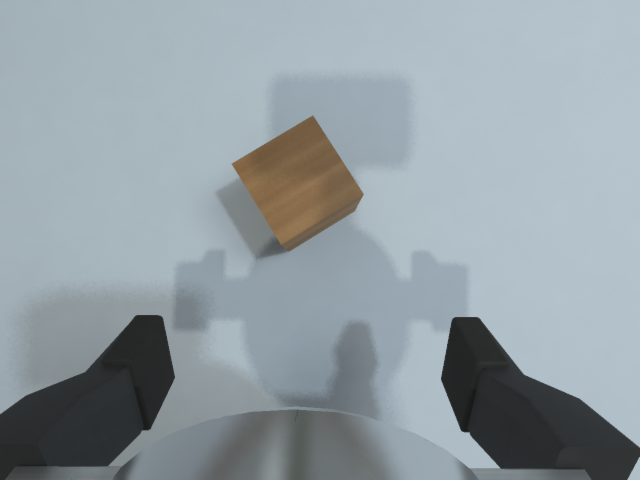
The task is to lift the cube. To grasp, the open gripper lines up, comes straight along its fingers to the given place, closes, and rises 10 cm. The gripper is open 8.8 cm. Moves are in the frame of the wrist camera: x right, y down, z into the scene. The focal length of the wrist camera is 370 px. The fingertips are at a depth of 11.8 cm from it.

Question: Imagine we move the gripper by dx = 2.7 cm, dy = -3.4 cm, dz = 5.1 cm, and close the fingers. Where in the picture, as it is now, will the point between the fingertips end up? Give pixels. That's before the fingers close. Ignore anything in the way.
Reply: (369, 242)

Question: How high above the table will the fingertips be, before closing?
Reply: 1.6 cm

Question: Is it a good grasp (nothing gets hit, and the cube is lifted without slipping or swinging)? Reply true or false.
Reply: false

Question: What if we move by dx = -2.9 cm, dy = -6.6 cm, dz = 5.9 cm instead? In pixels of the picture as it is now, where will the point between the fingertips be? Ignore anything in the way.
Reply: (251, 174)

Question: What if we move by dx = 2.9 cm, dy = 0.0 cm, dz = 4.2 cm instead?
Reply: (377, 320)

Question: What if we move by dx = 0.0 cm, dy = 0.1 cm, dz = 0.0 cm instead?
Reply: (307, 350)

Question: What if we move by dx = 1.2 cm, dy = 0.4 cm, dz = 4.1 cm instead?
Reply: (338, 330)

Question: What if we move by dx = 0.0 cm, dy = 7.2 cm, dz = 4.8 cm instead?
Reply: (311, 478)

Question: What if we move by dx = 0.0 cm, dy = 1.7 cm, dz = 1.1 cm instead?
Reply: (308, 389)

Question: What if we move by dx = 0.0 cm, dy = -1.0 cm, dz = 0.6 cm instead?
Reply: (308, 312)
